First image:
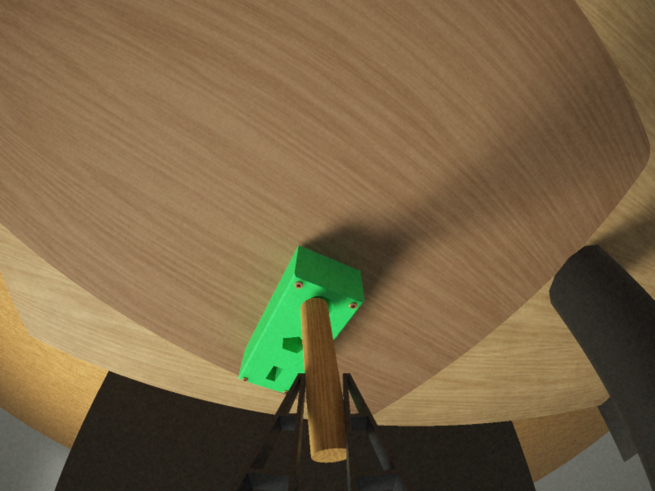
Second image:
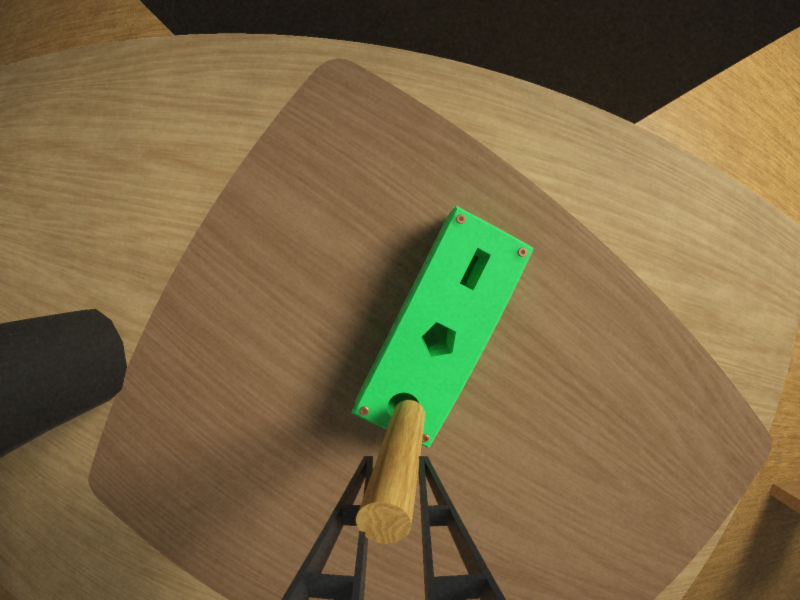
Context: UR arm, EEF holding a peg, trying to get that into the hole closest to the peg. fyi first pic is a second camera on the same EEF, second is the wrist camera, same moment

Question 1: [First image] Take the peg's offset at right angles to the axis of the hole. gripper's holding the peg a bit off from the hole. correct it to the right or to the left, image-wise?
to the right
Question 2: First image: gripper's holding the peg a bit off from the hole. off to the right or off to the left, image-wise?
to the left
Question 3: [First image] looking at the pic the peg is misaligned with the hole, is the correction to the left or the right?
to the right
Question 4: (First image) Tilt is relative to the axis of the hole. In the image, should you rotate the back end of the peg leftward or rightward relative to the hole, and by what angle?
Leftward, 5.9°
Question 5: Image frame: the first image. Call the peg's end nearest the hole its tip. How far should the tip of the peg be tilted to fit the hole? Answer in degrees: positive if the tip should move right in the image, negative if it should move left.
+5.9°
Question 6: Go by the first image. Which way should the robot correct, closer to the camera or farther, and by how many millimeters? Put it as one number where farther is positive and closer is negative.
+2 mm
